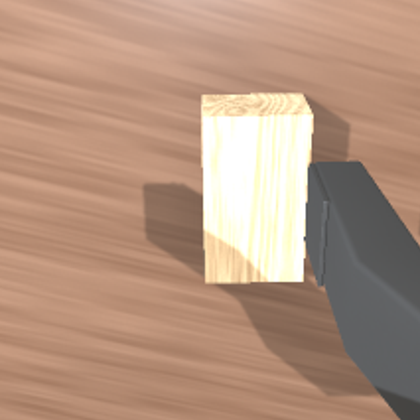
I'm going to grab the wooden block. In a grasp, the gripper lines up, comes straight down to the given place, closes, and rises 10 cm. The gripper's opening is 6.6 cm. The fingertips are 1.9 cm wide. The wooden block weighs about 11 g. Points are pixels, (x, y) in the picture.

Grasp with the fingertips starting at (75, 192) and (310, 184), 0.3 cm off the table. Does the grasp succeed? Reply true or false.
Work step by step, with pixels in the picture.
Way in: clear.
The fingers overlap it by 1.1 cm from their tips.
Width at the pads: 2.6 cm
Once gripped, the pads press on it head-on.
Weight: about 11 g
Center of mass: (253, 189), 0.1 cm horizontally from the middle of where it's gripped
The pads can hold that.
Answer: true
